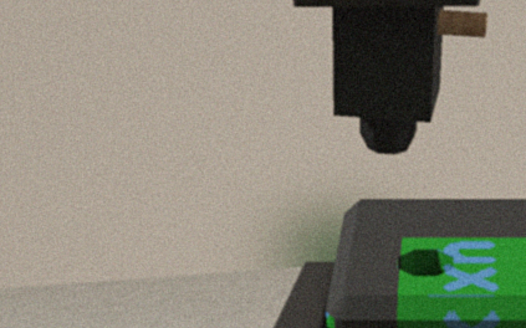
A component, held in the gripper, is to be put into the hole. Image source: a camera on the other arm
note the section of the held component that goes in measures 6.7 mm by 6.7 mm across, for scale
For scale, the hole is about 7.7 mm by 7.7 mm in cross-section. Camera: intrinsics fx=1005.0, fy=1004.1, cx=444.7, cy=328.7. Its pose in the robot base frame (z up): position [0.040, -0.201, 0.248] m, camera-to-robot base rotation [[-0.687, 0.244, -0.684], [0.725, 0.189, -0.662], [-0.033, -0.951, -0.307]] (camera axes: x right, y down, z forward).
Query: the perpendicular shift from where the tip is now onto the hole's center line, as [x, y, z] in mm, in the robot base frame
[-6.1, 0.3, 0.9]

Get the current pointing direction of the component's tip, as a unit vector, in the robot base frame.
[-0.11, -0.21, -0.97]

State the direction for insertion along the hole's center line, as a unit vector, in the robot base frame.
[-0.16, -0.19, -0.97]

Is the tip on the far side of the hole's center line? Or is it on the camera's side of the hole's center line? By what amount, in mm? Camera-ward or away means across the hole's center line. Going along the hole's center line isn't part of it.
Camera's side, 4.2 mm

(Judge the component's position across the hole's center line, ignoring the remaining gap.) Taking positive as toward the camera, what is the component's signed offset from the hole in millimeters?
+4.2 mm

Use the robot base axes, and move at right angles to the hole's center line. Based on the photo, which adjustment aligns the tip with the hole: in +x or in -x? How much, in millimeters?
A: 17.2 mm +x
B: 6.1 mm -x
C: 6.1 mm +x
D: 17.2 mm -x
B

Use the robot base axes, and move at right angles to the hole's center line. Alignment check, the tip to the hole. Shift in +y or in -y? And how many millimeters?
+y, 0.3 mm

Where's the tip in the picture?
(388, 147)

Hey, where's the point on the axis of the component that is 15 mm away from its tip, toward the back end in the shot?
(390, 23)

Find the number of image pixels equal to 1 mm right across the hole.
7.4

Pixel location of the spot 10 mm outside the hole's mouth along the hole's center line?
(424, 195)

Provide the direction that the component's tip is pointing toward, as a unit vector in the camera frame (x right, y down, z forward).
[-0.05, 0.86, 0.52]

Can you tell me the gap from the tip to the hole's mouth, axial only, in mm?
18.4 mm

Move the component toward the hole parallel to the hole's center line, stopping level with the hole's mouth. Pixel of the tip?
(392, 278)

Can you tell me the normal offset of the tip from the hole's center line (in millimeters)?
6.1 mm
